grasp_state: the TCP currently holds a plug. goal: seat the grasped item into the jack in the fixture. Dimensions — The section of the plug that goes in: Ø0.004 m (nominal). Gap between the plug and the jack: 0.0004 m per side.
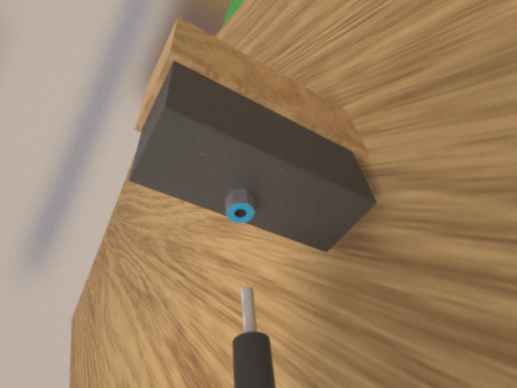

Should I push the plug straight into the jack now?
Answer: Yes. It's lined up and straight, so slide it straight in.
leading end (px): (246, 288)
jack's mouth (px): (240, 213)
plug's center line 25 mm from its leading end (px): (253, 365)
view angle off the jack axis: 43°
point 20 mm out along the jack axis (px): (243, 252)
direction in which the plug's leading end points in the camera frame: [-0.09, -0.65, 0.76]

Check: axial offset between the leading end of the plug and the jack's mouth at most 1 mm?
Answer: no
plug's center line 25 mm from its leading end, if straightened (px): (253, 365)
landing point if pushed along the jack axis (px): (240, 213)
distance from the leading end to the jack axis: 0 mm
